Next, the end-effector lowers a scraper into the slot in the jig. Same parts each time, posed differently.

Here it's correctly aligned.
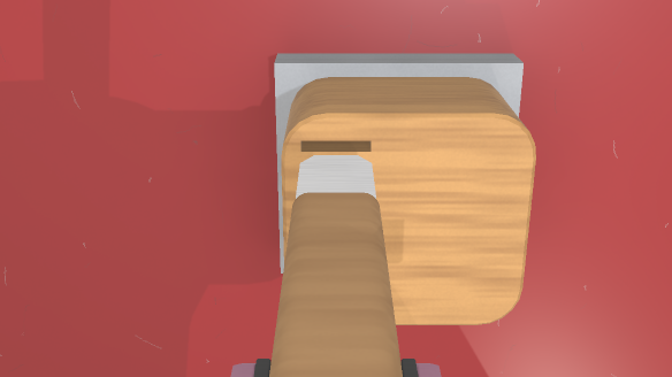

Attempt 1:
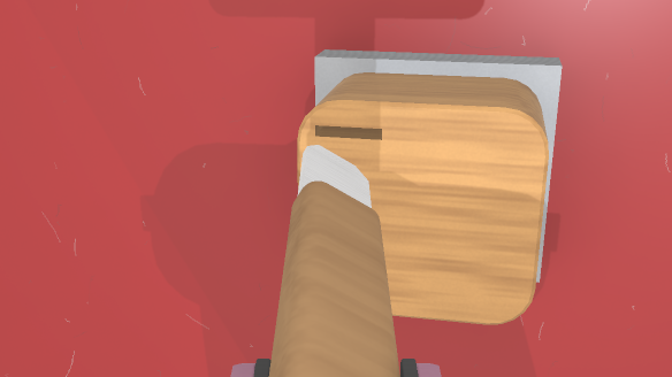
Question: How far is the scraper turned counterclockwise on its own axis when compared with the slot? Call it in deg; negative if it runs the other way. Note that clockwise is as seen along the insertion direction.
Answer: -31

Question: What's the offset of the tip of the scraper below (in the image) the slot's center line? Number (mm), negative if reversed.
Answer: 2

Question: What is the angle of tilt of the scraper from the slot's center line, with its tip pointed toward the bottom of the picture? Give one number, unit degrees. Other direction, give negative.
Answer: -2
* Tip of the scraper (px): (336, 156)

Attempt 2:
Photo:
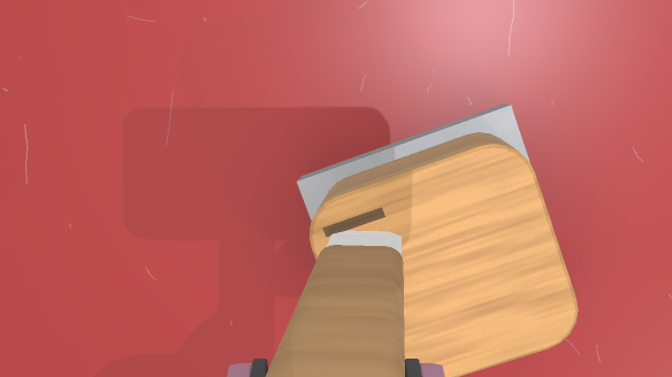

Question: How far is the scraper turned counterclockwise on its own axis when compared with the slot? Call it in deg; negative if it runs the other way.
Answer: -21

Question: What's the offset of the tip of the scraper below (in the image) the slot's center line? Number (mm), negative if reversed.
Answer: -2

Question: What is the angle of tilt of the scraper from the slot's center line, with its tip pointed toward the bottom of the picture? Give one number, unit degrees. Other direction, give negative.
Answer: 0
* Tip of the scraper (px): (367, 233)

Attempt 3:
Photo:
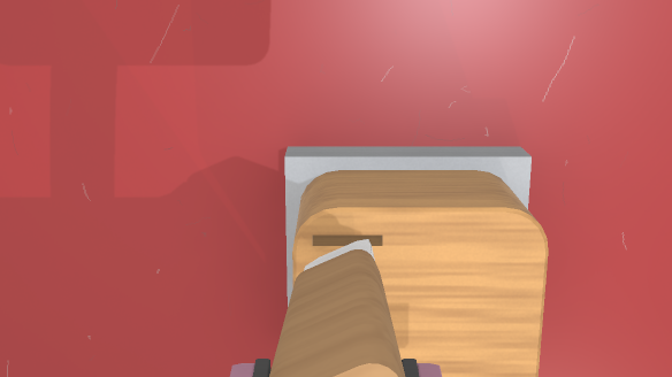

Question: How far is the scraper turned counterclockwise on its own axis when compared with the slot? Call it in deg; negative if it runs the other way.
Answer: 24

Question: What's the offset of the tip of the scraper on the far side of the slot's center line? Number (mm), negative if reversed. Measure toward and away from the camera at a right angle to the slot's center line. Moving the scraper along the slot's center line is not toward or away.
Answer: 2

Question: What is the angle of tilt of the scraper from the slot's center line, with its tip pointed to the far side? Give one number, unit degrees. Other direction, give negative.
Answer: 9
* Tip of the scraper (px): (338, 251)

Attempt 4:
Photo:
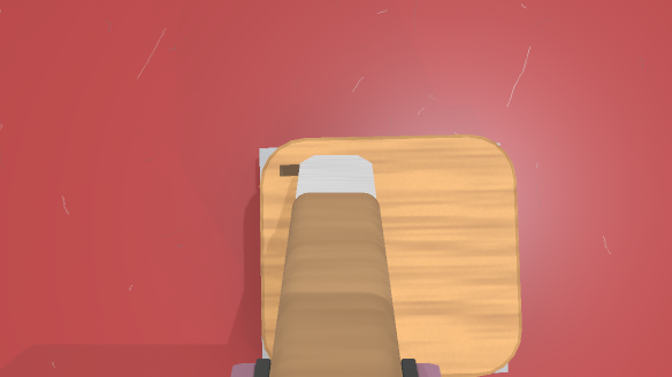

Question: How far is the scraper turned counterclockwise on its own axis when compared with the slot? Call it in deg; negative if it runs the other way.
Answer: -1

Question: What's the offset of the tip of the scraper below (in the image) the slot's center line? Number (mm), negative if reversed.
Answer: -2

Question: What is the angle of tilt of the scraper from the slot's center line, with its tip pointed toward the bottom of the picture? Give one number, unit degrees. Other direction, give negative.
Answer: -27
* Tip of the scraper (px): (335, 156)

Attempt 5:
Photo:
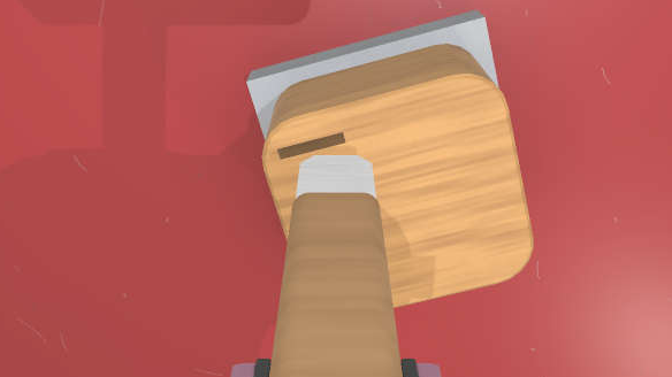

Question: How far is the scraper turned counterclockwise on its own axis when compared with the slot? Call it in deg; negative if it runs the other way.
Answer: -15

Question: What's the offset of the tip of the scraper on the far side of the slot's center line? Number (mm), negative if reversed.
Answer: -2

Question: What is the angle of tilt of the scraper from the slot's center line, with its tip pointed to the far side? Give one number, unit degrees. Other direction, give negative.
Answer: 0
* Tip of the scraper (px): (335, 156)

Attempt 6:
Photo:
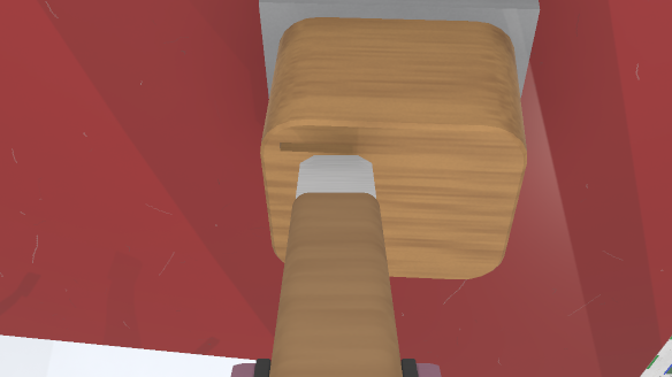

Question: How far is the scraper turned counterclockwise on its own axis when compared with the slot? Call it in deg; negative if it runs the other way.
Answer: 0

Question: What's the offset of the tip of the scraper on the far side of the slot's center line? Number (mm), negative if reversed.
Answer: 2

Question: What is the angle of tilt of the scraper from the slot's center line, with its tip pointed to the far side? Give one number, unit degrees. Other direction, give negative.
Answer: 27
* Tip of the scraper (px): (335, 156)
